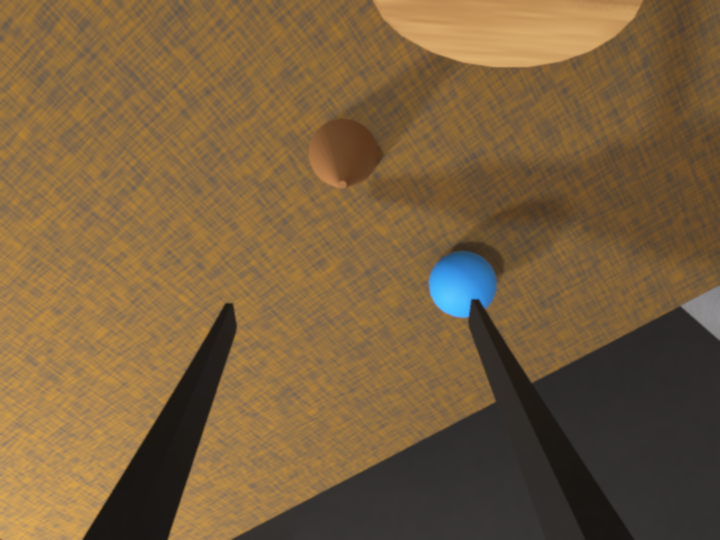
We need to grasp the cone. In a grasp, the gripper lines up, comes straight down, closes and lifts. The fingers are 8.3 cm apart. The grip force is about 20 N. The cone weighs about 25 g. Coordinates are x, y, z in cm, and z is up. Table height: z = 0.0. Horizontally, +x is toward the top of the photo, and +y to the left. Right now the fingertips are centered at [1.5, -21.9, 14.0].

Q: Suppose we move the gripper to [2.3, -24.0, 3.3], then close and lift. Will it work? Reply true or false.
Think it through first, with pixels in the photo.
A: Open fingertips: [313, 191] and [464, 189]
Their height above the table: 3.3 cm
Way in: clear.
The fingers overlap it by 1.3 cm from their tips.
They only catch its edge, so the first finger pushes it aside.
Answer: false
